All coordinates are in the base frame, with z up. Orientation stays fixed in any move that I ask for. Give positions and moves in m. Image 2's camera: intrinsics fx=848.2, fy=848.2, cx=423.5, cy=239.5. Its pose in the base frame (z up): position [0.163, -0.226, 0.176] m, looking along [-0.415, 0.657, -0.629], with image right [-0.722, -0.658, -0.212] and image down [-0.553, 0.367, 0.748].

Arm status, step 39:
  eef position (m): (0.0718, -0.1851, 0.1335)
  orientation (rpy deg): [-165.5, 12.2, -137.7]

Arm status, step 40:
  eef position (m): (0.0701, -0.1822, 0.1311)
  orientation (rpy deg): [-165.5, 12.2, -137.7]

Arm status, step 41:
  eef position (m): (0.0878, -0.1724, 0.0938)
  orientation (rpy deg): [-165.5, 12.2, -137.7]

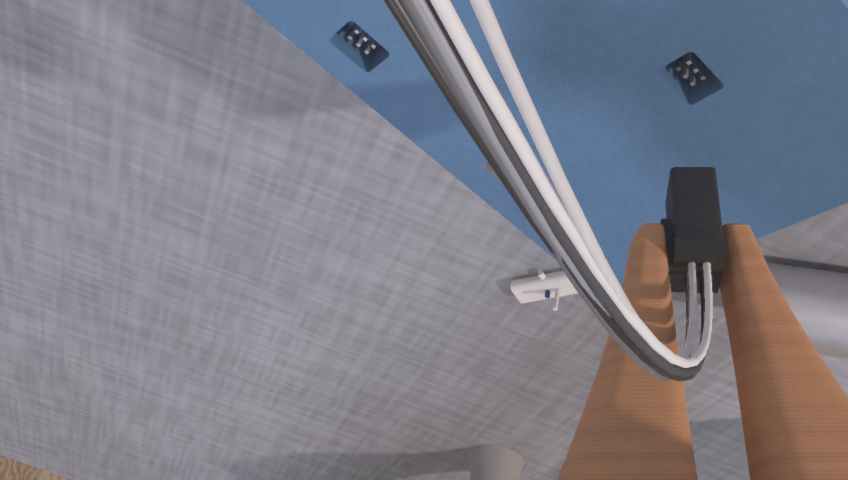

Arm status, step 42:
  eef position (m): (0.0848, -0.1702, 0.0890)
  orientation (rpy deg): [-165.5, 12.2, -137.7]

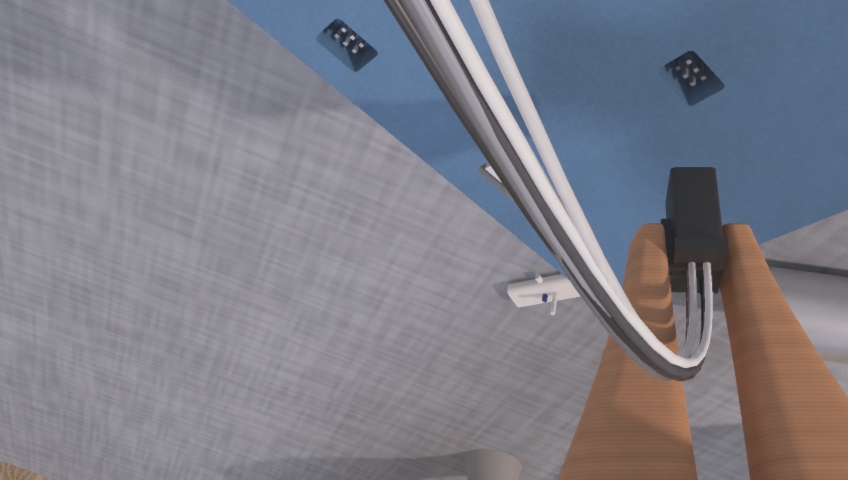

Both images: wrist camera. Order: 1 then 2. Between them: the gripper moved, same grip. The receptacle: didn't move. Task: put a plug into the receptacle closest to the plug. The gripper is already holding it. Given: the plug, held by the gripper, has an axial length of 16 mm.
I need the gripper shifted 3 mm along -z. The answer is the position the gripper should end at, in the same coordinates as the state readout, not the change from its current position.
(0.0848, -0.1702, 0.0860)
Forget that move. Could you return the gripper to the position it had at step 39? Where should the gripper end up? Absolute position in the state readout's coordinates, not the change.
(0.0718, -0.1851, 0.1335)
